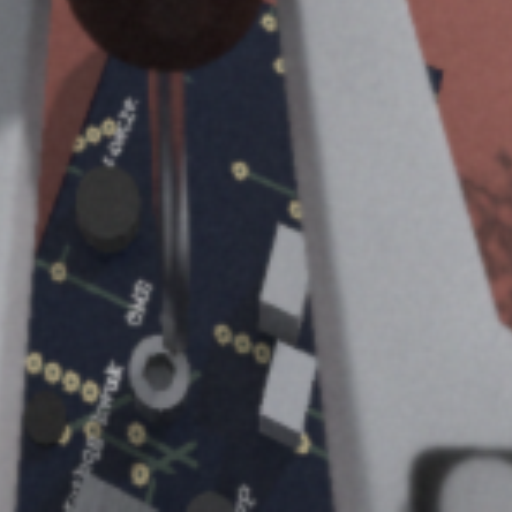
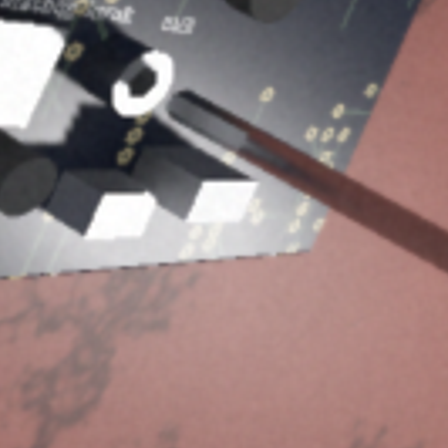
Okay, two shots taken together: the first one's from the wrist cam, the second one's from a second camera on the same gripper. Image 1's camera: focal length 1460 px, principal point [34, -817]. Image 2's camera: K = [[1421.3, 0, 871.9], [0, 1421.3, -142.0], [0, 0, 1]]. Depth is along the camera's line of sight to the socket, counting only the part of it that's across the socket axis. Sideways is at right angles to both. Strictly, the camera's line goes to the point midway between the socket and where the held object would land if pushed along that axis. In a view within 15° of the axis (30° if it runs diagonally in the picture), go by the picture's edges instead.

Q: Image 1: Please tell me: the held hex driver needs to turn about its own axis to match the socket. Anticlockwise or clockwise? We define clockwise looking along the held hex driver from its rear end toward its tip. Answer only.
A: Clockwise
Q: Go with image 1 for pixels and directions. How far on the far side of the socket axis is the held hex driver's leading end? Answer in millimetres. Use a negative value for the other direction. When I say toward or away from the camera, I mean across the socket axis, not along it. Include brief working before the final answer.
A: Image 1: tip at [175, 339], socket at [159, 371]
Image 2: tip at [177, 102], socket at [143, 83]
Let g be the gap along the axis, d the offset away from image 1's camera, and s the offset to the right in image 1
s ≈ 1.8 mm
In image 1 it looks 2.7 mm out along the axis: 0.28 g + 0.96 d - 0.02 s = 2.7
In image 2 it looks 3.5 mm out along the axis: 0.76 g + 0.51 d + 0.41 s = 3.5
Solving: g = 2.1 mm, d = 2.2 mm
Final answer: 2.2
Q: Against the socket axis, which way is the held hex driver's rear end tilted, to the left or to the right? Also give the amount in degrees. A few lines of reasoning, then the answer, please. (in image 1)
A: Tip at [175, 339]
50 mm back along its center line: [168, 127]
If it were straight, that would be at [171, 128]
The difference has a component of 3.6 px to the left
At about 11.43 px/mm, that's 3.6 / 11.43 = 0.3 mm
Its rear end leans asin(0.3 / 50) = 0° that way
Final answer: 0 degrees
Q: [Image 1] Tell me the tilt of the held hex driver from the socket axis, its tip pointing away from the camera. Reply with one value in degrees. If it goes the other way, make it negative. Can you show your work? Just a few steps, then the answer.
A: If it were straight, the held hex driver would be seen about 17° from end-on
It's seen about 17° from end-on
Its rear end leans 17 - 17 = 0°
Final answer: 0
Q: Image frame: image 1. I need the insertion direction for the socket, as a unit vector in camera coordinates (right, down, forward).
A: [0.06, 0.82, 0.57]
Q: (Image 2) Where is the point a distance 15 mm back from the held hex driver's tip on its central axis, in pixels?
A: [292, 166]
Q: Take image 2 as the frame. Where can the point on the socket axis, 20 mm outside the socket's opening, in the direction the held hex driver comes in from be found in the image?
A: [298, 171]
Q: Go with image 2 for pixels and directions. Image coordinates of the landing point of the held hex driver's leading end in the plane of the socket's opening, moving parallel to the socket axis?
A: [161, 93]
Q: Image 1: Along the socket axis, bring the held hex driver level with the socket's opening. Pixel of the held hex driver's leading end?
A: [175, 346]
